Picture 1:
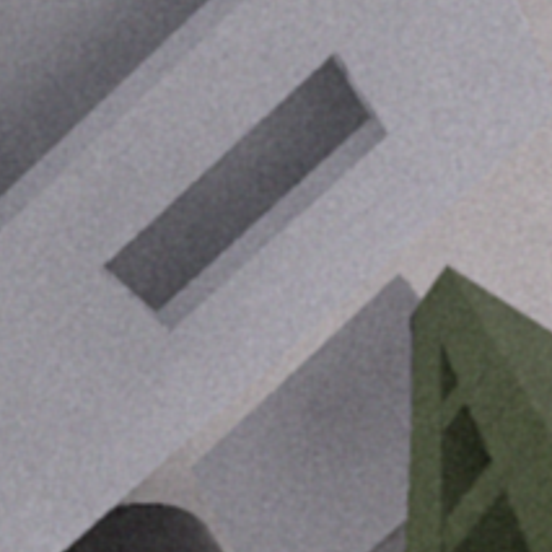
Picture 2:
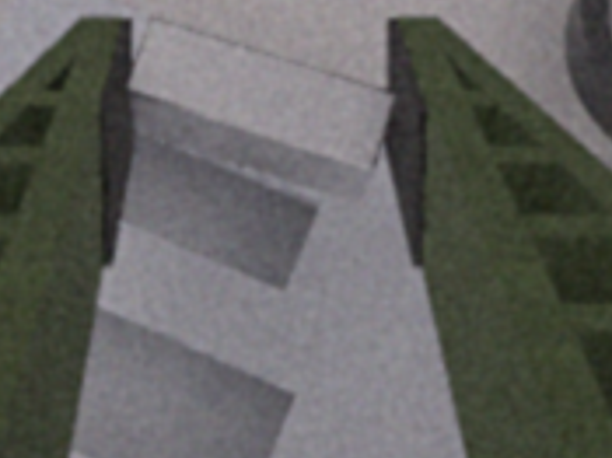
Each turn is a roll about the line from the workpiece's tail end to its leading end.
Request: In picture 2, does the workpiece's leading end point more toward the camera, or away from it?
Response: away
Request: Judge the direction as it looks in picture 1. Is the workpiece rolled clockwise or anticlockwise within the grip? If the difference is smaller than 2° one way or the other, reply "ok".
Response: clockwise
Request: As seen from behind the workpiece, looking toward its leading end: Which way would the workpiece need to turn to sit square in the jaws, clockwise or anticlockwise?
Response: anticlockwise
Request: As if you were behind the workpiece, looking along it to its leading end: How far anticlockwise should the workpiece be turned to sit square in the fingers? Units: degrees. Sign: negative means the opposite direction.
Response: 18
